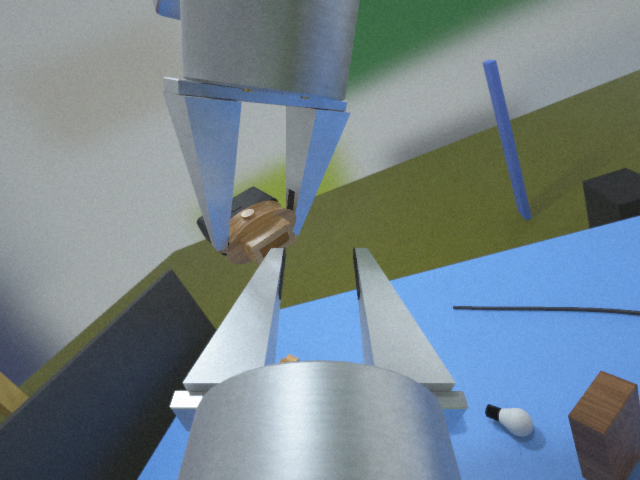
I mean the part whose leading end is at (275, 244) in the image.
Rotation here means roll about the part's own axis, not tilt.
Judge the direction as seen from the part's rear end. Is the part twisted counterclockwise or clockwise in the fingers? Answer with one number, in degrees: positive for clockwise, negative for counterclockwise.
25.8
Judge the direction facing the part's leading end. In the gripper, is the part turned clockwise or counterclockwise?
Counterclockwise
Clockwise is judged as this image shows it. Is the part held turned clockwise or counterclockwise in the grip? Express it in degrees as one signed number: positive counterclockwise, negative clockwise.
25.8
